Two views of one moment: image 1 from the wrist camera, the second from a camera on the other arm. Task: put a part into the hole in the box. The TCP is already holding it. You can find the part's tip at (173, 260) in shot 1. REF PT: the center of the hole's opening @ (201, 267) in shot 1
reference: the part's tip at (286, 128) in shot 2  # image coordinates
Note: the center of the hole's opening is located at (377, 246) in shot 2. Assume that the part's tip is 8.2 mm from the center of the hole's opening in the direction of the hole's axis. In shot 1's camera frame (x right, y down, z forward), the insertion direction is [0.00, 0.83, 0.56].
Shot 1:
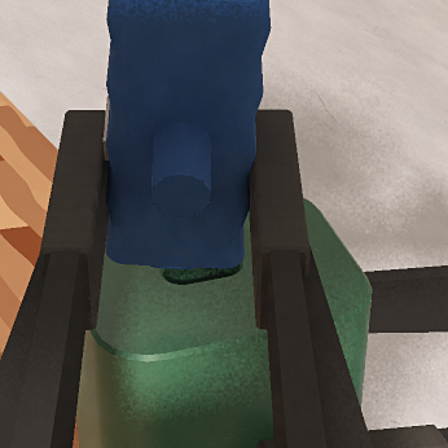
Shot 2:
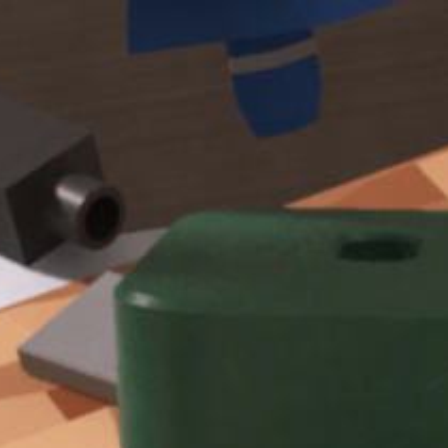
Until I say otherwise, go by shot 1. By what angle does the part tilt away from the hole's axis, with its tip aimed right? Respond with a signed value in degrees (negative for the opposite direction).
-3

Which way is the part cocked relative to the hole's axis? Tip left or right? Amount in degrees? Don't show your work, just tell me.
3 degrees left

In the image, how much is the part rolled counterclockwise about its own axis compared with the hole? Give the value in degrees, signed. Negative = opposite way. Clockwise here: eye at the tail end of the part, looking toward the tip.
-17

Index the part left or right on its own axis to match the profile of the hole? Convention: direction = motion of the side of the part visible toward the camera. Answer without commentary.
Right

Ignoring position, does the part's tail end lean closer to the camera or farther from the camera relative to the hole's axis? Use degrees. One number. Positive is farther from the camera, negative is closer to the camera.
-9

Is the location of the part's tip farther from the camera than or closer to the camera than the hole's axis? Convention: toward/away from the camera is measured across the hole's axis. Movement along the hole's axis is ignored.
Closer

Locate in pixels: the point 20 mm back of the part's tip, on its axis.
(179, 154)

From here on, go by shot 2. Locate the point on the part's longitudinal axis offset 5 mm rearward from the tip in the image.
(275, 65)

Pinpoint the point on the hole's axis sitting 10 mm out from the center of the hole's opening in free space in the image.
(377, 116)

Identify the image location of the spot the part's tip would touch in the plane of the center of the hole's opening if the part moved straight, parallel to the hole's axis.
(287, 231)

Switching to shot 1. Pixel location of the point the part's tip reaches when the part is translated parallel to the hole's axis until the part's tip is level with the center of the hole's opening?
(174, 305)

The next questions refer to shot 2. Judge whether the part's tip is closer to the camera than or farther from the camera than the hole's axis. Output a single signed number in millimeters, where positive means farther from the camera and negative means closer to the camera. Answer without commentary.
+7

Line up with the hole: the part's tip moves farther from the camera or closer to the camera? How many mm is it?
7 mm closer
